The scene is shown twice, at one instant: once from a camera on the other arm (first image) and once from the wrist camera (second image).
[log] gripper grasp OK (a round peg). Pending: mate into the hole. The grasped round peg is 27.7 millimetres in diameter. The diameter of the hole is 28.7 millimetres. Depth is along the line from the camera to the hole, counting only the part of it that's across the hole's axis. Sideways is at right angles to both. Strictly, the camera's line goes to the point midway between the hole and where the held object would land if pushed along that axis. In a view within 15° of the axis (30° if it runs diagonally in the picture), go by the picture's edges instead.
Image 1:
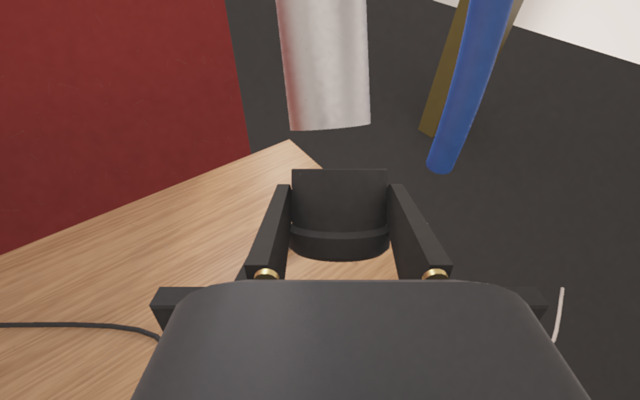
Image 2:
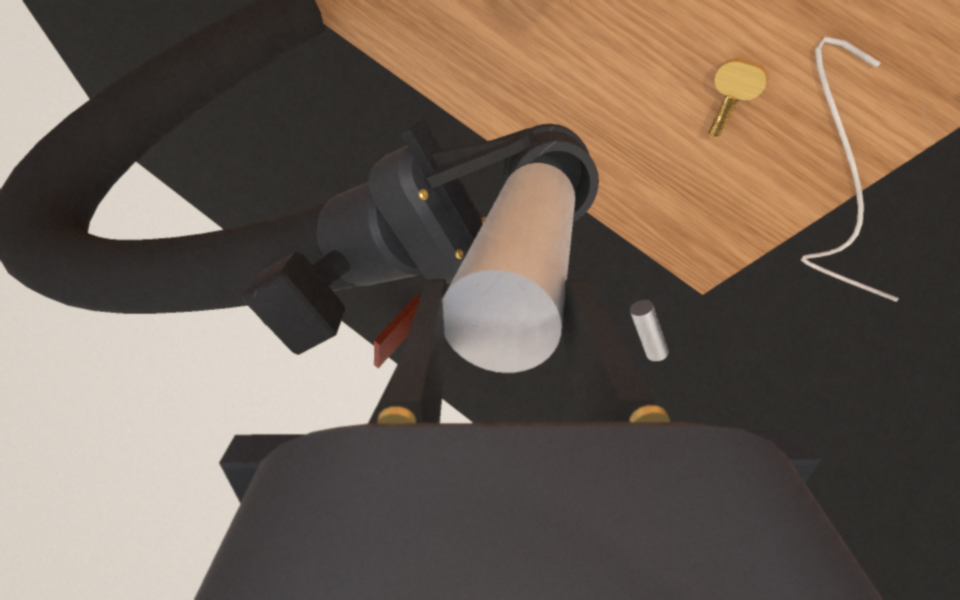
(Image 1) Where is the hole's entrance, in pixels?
(338, 168)
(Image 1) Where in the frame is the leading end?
(330, 126)
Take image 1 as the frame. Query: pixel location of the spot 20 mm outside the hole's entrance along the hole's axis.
(339, 114)
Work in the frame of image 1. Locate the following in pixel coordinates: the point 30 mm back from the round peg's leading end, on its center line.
(322, 29)
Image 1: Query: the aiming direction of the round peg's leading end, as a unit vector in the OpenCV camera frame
[0.08, 0.95, 0.29]
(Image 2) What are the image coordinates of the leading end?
(537, 200)
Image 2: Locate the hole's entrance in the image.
(554, 187)
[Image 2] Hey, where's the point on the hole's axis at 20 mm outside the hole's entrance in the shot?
(562, 203)
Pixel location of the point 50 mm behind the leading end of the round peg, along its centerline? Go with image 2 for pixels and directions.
(519, 258)
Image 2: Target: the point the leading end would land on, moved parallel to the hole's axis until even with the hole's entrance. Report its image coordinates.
(534, 188)
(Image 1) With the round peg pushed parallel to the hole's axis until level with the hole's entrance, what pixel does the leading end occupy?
(330, 168)
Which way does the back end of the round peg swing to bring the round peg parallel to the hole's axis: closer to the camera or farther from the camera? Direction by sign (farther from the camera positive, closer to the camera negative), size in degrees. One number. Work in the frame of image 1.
11
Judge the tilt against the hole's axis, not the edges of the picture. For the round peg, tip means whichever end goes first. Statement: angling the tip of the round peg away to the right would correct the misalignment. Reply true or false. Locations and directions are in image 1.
false
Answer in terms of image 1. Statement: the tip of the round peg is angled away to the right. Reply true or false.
true
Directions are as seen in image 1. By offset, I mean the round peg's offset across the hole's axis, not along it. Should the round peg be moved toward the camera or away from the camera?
away from the camera
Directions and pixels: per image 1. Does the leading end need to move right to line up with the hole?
yes
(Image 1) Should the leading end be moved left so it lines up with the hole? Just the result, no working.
no
